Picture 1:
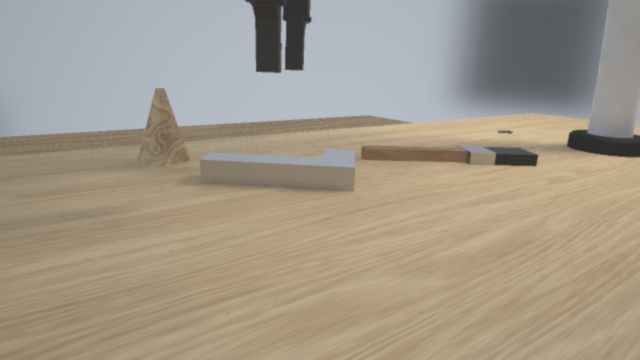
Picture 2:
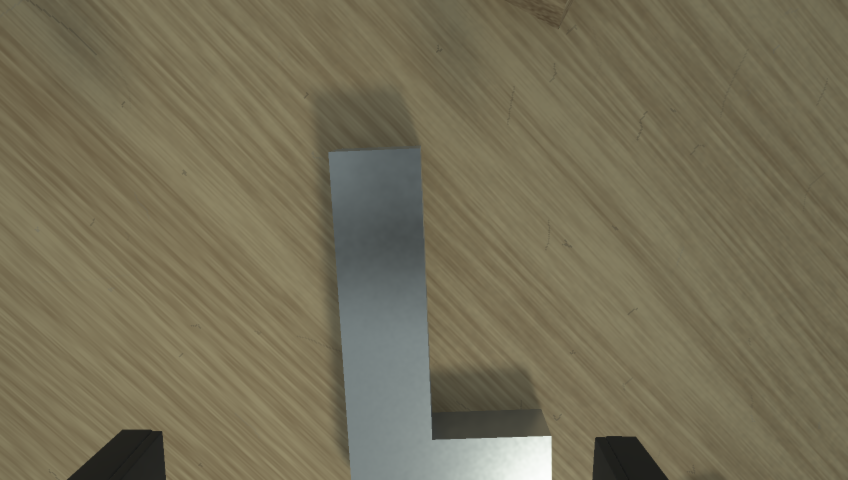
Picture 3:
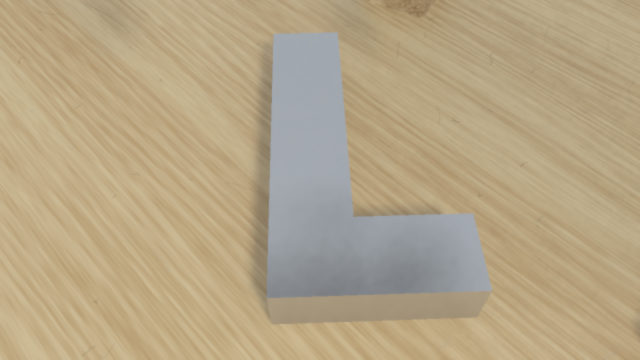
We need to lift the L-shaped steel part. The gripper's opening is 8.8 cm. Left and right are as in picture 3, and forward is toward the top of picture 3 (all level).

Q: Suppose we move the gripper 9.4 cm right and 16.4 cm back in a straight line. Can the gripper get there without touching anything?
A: Yes
